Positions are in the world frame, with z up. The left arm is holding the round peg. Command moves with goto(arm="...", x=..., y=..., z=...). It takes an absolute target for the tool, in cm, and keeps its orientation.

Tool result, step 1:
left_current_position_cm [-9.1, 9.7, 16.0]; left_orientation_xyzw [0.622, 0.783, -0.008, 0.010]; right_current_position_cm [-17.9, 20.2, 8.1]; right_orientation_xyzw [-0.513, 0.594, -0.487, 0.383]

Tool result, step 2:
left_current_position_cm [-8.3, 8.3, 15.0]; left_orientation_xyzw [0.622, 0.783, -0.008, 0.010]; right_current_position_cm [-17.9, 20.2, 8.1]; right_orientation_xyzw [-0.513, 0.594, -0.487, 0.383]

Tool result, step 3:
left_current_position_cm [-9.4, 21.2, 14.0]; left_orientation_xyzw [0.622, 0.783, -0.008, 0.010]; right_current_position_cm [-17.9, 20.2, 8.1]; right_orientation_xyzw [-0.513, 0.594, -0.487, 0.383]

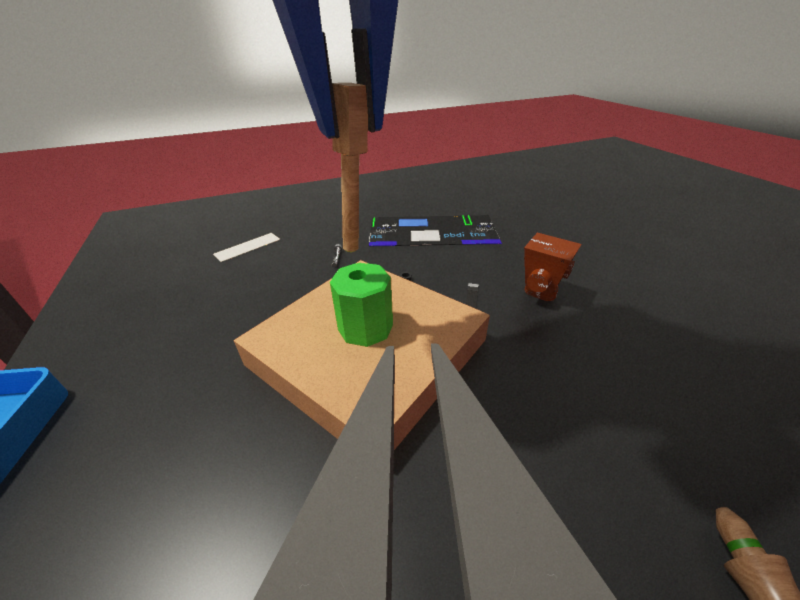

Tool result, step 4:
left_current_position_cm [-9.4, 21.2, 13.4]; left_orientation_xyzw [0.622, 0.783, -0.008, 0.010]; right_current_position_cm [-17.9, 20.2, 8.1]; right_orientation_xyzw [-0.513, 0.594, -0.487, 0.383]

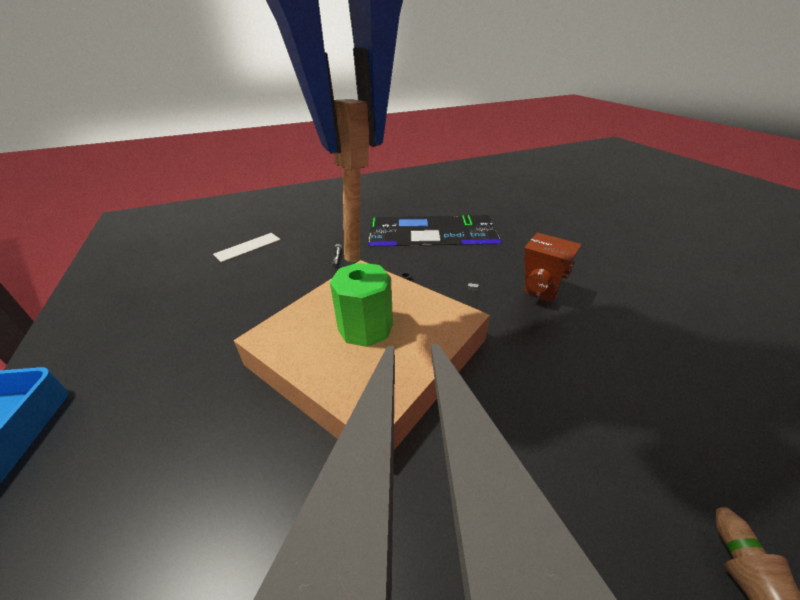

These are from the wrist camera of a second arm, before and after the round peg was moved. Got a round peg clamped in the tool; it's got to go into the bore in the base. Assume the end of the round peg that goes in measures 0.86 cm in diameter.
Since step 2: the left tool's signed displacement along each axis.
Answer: [-1.1, 12.9, -1.6]
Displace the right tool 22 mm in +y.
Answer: goto(arm="right", x=-17.9, y=22.4, z=8.1)
